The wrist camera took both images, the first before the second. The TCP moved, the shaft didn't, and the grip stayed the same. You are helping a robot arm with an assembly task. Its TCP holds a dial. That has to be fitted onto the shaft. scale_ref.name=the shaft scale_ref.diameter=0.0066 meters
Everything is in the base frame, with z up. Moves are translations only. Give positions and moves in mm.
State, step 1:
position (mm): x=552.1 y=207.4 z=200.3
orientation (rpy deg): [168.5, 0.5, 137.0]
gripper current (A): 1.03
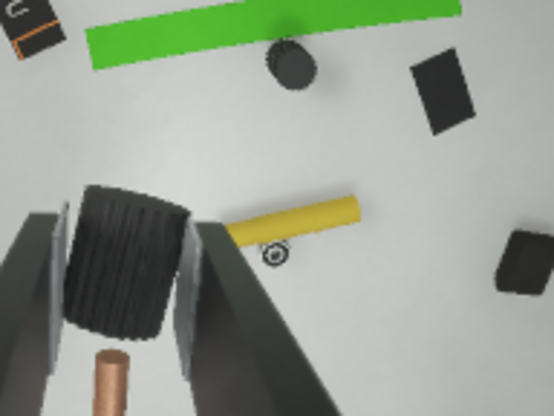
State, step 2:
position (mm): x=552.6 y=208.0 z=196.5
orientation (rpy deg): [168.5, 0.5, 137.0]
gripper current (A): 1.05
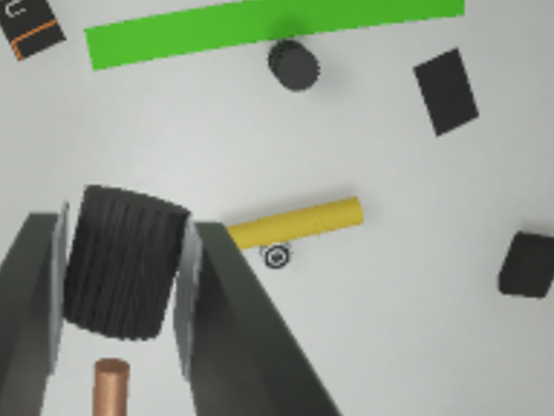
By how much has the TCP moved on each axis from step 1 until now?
x=0.5 y=0.6 z=-3.8
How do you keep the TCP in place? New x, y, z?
x=552.6 y=208.0 z=196.5
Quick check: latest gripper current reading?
1.05 A
